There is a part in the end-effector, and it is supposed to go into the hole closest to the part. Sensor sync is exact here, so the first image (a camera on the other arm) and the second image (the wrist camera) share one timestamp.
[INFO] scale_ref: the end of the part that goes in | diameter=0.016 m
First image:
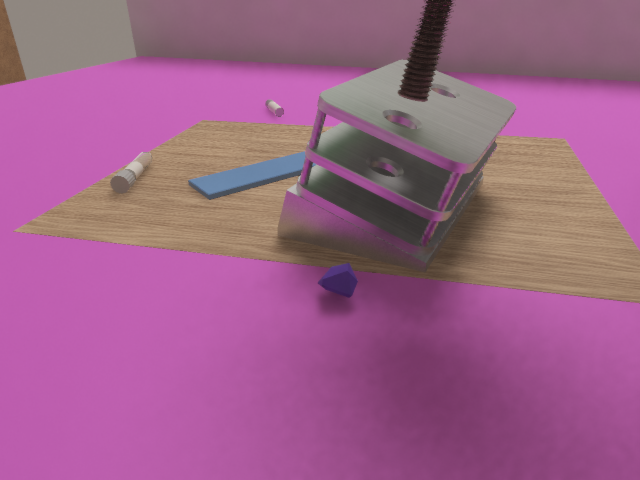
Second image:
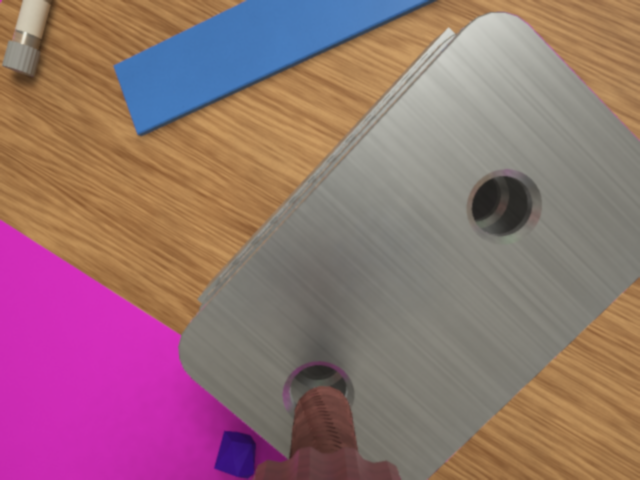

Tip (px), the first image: (412, 97)
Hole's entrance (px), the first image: (402, 119)
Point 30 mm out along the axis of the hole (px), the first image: (423, 60)
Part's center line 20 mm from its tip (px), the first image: (424, 55)
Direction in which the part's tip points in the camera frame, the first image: [-0.20, 0.87, 0.46]
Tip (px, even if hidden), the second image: (323, 413)
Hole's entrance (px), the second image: (318, 395)
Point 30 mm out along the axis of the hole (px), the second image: (319, 450)
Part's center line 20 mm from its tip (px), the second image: (323, 441)
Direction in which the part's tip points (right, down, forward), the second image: [0.00, -0.02, 1.00]
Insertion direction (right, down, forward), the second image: [-0.01, -0.17, 0.98]
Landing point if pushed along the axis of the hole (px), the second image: (322, 394)
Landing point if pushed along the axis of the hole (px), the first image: (404, 119)

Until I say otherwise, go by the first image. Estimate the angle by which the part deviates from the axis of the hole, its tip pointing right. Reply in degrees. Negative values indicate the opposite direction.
5

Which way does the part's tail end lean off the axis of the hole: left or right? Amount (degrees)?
5° left

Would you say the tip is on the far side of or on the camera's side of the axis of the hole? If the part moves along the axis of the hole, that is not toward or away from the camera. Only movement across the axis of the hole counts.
Far side

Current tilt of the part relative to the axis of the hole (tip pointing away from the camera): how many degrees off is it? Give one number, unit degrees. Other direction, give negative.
-7

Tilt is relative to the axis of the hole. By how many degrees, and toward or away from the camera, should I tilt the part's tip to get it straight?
7 degrees, away from the camera.

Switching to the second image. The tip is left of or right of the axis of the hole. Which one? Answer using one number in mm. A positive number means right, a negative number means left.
1

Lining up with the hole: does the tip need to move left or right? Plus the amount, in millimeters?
1 mm left
